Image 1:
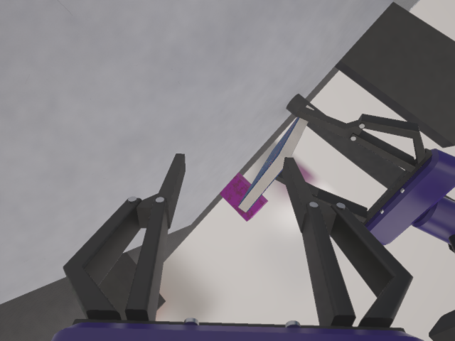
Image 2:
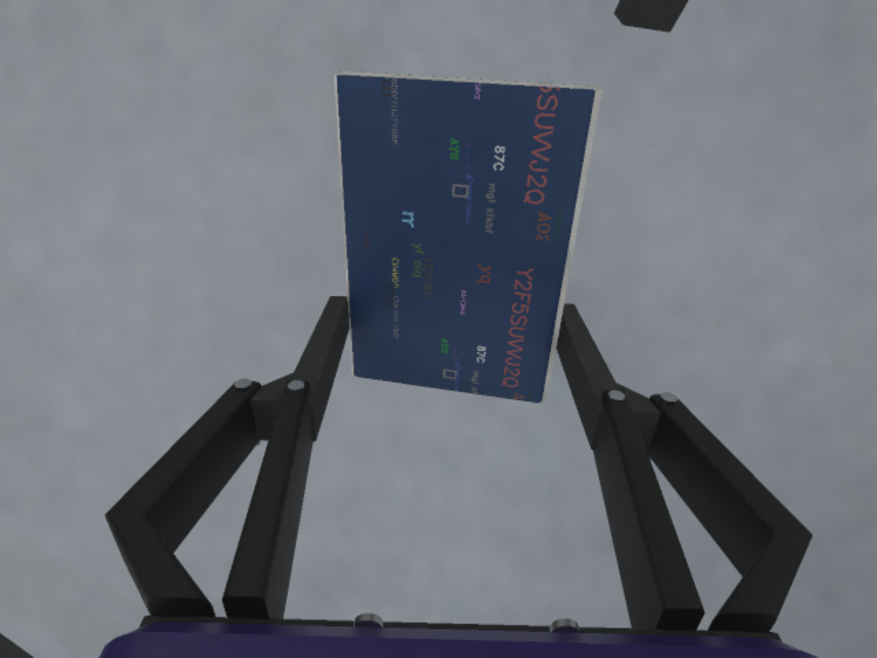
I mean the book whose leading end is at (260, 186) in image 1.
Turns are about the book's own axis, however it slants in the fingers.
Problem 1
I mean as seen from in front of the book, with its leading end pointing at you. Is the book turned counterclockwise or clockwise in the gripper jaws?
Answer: clockwise
